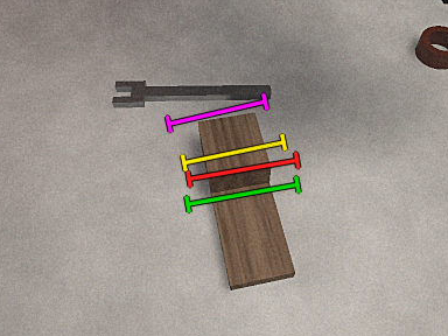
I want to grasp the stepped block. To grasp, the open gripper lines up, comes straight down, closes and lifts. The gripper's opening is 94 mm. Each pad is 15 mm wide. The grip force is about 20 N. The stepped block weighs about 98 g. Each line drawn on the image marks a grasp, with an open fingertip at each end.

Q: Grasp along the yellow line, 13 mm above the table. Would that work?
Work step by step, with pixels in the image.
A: Open fingertips: (184, 162) and (283, 142)
Way in: clear.
The fingers overlap it by 23 mm from their tips.
Width at the pads: 52 mm
Once gripped, the pads press on it head-on.
Weight: about 98 g
Center of mass: (238, 178), 28 mm horizontally from the middle of where it's gripped
The pads can hold that.
Answer: Yes
